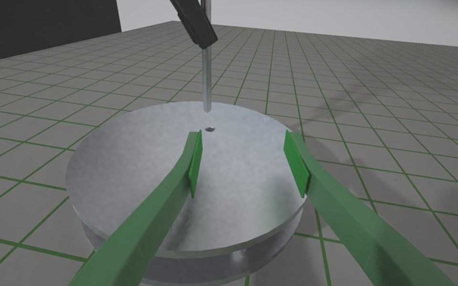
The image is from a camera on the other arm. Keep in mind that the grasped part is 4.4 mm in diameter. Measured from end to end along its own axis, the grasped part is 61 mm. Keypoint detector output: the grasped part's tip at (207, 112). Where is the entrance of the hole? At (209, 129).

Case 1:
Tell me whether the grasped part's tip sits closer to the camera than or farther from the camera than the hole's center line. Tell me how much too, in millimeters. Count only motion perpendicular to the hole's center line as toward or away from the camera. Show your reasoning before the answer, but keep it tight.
Tip at (207, 112), hole at (209, 129)
Gap along the axis ≈ 10.9 mm
Pushed straight in, it lands at (207, 129)
Its miss has a component of 0.4 px closer to the camera
Scale that way ≈ 0.88 px/mm
Offset = 0.4 / 0.88 = 0.5 mm
Answer: Closer, 0.5 mm
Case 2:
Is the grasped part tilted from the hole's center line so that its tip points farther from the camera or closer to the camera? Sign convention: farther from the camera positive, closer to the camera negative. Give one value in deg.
-1
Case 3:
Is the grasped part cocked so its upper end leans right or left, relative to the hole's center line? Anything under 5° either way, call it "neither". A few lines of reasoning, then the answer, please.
Tip at (207, 112)
50 mm back along its center line: (205, 4)
If it were straight, that would be at (208, 4)
The difference has a component of 2.9 px left
At about 2.38 px/mm, that's 2.9 / 2.38 = 1.2 mm
Its upper end leans asin(1.2 / 50) = 1° that way, so its tip points right
Answer: neither
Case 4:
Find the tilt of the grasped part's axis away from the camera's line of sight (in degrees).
65°
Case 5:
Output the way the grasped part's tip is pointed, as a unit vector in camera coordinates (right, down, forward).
[-0.04, 0.84, 0.54]
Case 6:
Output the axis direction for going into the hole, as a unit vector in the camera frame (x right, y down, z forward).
[-0.06, 0.84, 0.54]
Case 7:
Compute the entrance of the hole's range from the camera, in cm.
13.2 cm
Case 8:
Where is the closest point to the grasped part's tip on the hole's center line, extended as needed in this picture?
(210, 111)
